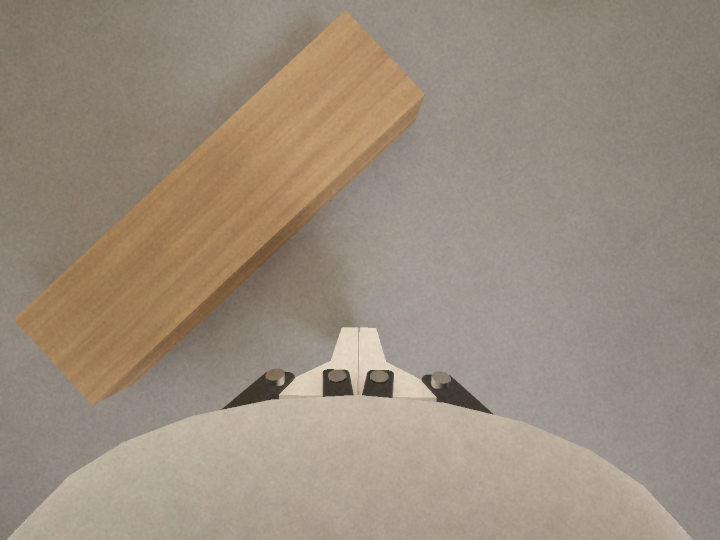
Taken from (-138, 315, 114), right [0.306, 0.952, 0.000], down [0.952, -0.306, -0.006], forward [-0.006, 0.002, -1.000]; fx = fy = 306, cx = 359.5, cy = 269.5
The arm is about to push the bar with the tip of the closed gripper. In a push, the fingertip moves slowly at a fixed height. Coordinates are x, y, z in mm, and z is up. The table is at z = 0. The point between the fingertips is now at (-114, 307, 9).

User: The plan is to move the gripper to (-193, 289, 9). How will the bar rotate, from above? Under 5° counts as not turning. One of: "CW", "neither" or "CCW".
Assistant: CCW

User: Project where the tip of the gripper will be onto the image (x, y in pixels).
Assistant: (238, 142)

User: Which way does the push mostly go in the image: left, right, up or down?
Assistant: up

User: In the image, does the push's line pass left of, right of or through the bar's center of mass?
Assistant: Right of it
